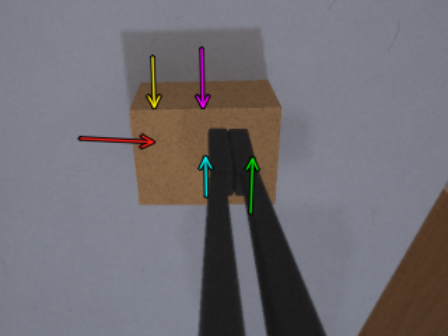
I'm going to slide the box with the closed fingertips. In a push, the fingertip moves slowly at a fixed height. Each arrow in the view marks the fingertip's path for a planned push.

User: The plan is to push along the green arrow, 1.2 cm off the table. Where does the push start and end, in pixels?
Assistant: From (250, 213) to (252, 158)

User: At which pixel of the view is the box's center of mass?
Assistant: (205, 141)

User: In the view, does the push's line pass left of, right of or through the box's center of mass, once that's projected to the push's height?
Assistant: Right of it

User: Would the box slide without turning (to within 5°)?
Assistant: No
